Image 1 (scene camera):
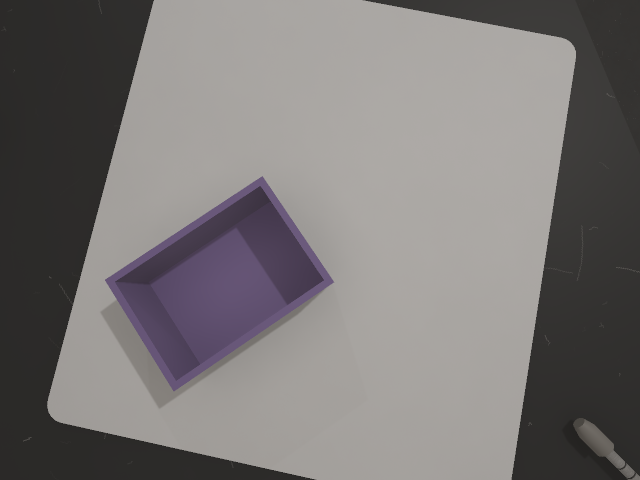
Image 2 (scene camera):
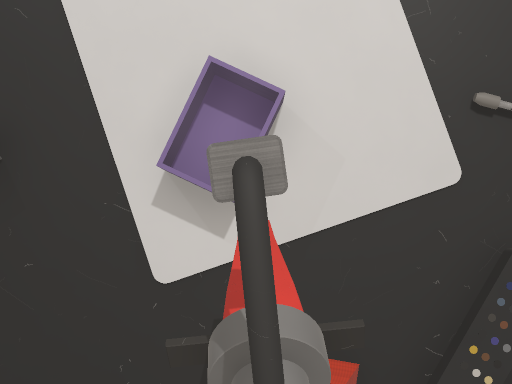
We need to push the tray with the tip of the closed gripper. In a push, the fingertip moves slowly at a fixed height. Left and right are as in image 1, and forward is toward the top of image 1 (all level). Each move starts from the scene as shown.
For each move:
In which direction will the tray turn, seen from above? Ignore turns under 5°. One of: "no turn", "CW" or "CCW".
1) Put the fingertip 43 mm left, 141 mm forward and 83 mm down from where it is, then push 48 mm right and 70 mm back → CCW
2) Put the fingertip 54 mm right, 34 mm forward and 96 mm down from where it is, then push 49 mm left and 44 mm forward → CW
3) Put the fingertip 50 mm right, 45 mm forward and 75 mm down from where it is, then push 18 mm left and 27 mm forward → no turn
